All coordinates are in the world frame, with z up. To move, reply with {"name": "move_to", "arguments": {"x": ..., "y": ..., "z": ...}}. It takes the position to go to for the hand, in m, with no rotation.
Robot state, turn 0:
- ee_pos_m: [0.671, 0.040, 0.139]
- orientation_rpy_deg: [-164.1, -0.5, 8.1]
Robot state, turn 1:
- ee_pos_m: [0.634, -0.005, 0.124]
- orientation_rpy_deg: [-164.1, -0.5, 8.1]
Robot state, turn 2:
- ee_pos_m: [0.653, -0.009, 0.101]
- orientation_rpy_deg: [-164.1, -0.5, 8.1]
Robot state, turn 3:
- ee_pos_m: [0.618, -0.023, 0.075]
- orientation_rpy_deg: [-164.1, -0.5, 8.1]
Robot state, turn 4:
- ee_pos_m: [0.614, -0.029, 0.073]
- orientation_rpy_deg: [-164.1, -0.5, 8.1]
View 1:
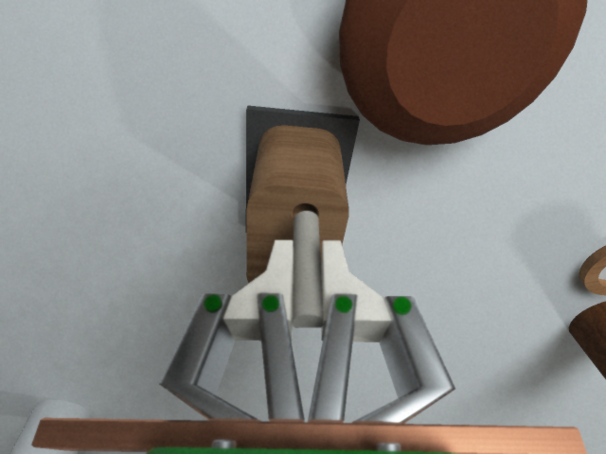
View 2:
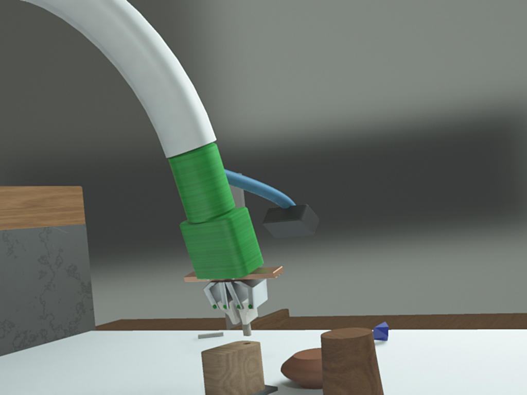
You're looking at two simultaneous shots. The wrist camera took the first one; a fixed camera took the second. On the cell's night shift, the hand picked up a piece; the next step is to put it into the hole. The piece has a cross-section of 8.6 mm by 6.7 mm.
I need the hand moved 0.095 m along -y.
{"name": "move_to", "arguments": {"x": 0.614, "y": -0.124, "z": 0.073}}
